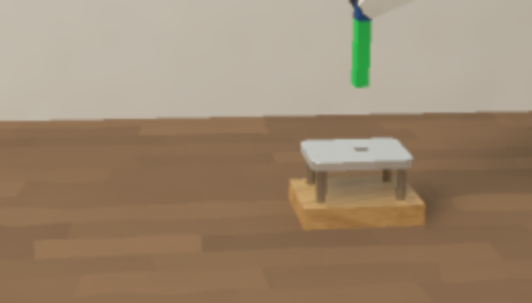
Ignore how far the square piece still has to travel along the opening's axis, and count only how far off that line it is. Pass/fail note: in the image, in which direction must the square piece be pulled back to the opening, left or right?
Right
